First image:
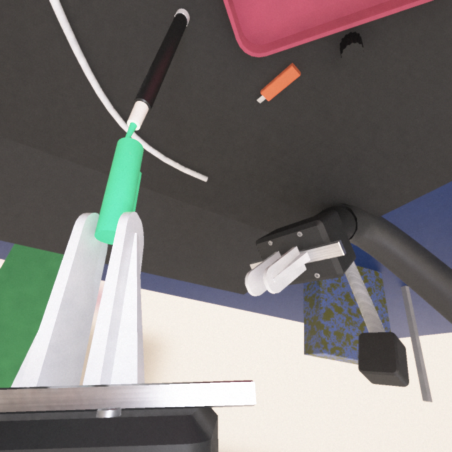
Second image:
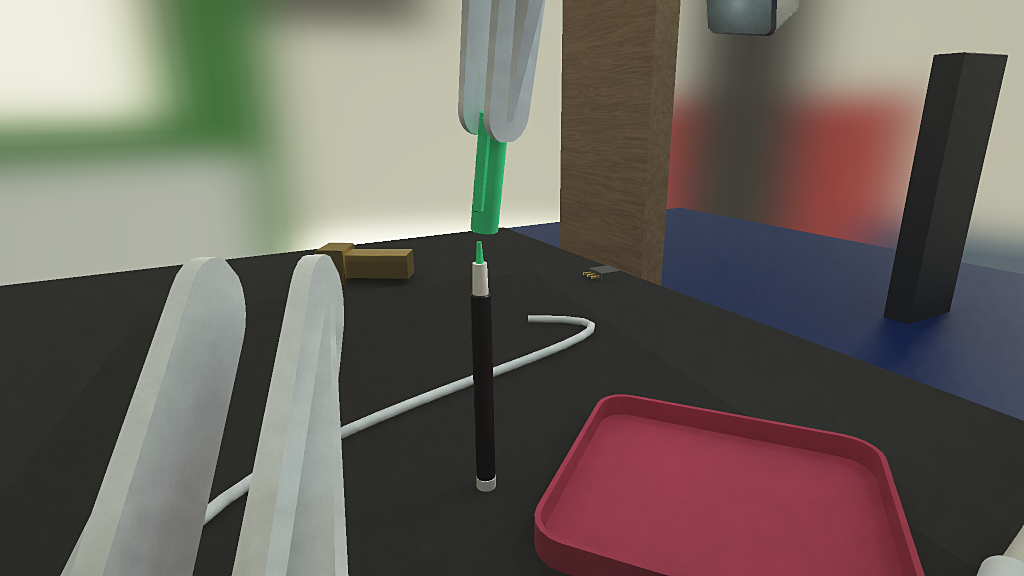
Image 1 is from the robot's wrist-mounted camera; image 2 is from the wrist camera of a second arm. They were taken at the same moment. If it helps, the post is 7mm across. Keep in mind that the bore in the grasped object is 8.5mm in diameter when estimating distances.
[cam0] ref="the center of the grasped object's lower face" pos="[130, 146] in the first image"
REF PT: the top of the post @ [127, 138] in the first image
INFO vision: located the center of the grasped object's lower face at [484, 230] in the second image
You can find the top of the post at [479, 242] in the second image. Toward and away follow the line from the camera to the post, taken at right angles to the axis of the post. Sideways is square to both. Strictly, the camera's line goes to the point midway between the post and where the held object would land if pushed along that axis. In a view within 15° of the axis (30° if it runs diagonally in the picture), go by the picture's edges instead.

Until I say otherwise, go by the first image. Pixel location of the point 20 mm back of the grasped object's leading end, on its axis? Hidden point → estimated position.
[123, 180]
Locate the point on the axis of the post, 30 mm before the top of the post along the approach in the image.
[105, 187]
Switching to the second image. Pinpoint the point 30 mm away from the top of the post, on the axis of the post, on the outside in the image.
[476, 171]
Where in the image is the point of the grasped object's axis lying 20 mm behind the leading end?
[488, 184]
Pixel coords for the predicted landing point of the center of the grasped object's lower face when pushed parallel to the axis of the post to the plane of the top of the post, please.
[484, 243]
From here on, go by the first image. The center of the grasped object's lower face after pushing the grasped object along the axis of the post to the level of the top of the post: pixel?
[134, 138]
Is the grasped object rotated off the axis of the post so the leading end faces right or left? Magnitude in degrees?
8° left
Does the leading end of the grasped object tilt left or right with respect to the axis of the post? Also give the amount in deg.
8° left
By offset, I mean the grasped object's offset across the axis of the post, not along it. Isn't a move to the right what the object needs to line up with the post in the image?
No
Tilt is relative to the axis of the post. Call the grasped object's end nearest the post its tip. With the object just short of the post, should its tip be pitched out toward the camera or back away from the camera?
Out toward the camera
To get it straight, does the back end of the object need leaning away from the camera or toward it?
Away from the camera
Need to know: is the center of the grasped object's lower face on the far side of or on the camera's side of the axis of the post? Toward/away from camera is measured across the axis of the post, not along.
Camera's side
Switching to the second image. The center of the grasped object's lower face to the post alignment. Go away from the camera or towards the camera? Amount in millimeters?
2.5 mm away
